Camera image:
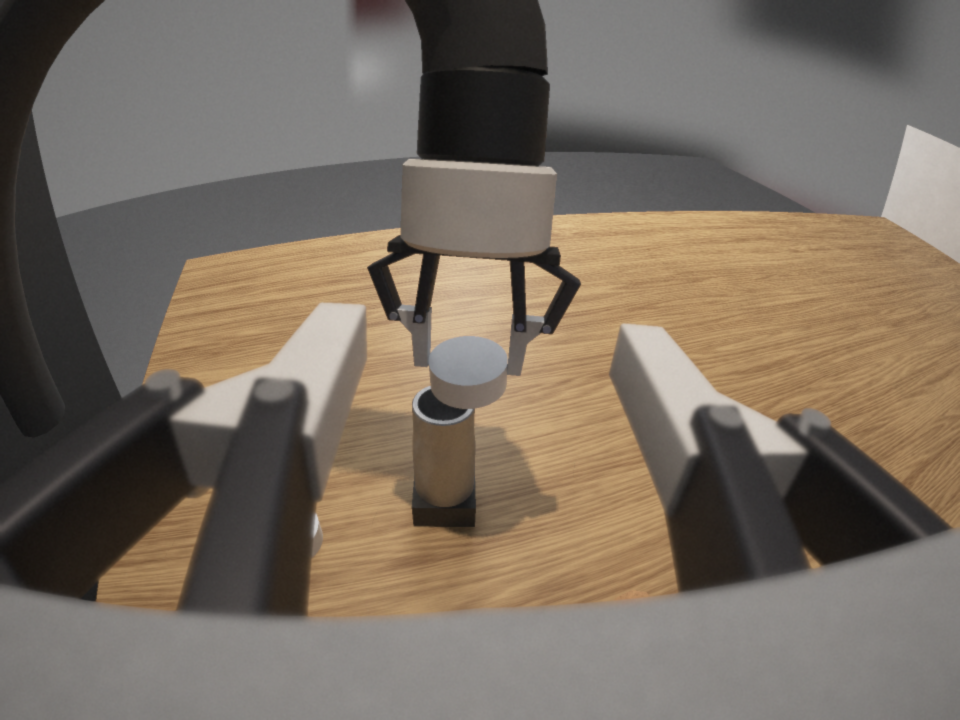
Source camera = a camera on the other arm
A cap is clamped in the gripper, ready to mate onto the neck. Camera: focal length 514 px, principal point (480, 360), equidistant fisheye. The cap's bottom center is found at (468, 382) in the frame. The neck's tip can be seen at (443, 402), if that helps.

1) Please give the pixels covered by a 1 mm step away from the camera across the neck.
1.0

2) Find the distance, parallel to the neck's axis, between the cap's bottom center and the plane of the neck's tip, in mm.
19.6 mm

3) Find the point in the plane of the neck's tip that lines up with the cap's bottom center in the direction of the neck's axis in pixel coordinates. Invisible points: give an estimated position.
(467, 406)

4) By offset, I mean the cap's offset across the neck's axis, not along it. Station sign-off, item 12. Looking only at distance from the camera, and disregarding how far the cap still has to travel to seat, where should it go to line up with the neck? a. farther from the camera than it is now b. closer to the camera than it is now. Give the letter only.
a

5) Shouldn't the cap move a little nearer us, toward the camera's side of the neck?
No

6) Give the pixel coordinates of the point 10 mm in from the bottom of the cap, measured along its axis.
(468, 370)

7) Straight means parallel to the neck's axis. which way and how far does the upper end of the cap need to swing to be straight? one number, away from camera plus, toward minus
+2.1°

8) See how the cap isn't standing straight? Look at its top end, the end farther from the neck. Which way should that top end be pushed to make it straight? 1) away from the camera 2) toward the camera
1

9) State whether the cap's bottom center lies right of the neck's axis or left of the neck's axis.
right

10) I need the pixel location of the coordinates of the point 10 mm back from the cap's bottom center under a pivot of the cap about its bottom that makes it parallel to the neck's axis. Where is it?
(469, 369)

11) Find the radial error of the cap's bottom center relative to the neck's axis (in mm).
16.0
